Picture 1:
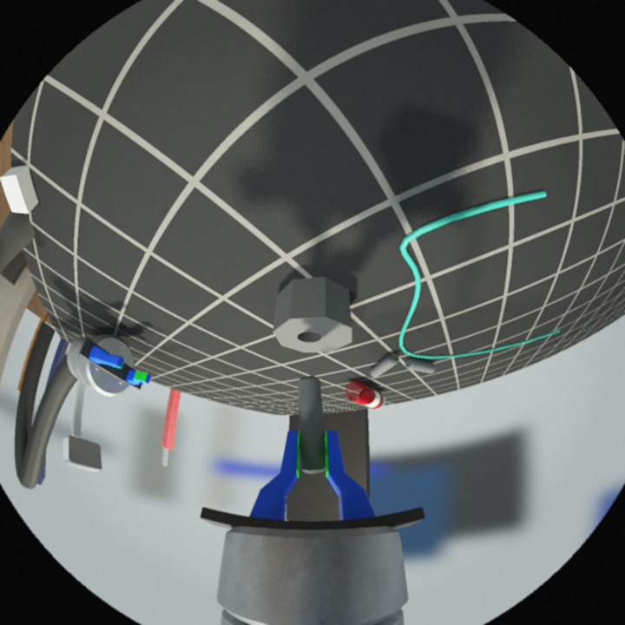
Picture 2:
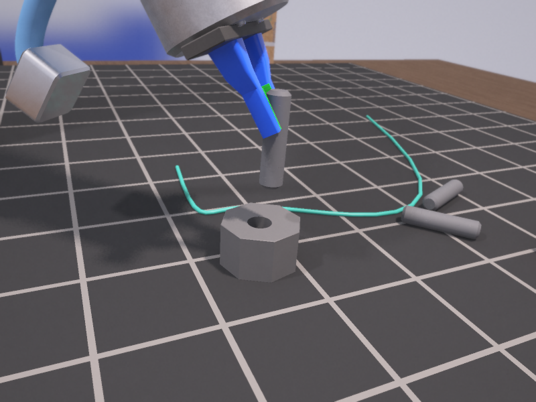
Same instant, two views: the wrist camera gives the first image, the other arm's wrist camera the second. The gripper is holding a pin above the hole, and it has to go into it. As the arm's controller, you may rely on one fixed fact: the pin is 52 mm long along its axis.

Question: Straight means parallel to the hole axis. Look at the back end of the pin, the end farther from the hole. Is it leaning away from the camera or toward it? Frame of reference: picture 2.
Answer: Away

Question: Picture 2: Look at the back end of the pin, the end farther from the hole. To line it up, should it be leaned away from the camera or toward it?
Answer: Toward it

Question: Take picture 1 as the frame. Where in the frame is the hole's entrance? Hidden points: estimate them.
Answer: [309, 337]

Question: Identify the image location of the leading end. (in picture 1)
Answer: [308, 378]

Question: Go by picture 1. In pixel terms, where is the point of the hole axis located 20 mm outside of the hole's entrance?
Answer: [308, 370]

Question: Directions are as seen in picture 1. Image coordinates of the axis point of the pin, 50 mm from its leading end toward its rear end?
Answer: [313, 468]

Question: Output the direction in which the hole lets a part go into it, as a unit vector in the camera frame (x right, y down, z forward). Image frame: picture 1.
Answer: [0.02, -0.84, 0.54]

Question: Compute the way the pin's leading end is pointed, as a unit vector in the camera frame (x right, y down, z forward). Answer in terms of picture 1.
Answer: [-0.05, -0.84, 0.54]

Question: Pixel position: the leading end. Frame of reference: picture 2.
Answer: [270, 186]

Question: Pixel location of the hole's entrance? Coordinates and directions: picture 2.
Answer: [259, 222]

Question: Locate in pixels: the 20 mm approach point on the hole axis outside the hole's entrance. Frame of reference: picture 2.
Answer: [261, 190]

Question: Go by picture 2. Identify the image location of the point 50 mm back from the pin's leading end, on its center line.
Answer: [278, 94]

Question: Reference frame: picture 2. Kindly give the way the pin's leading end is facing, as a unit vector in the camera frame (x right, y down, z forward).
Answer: [-0.08, 0.93, 0.37]

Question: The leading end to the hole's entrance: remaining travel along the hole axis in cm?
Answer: 2.31 cm

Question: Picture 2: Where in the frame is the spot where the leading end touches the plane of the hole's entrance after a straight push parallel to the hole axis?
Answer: [267, 223]

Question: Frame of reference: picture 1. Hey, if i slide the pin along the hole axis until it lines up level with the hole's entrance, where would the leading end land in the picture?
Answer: [309, 341]

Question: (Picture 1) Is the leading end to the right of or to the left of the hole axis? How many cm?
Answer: Right, 0.05 cm
